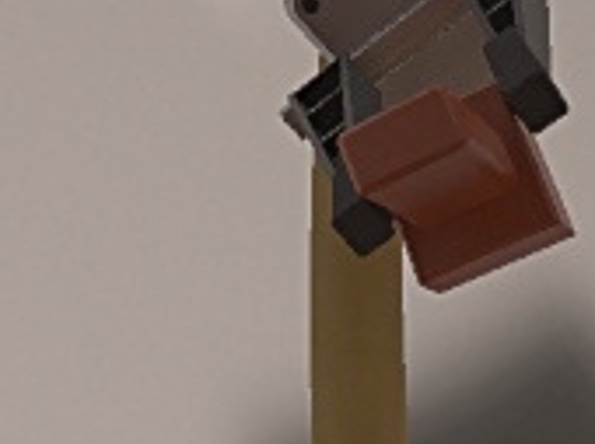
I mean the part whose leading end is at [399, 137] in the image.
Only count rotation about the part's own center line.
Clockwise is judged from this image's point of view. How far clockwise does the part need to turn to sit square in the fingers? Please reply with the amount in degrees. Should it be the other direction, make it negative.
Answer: -10

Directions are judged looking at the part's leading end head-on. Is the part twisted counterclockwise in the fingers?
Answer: no

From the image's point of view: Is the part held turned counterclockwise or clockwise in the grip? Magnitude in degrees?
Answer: clockwise, 10 deg

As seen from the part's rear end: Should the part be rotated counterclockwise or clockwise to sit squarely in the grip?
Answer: clockwise
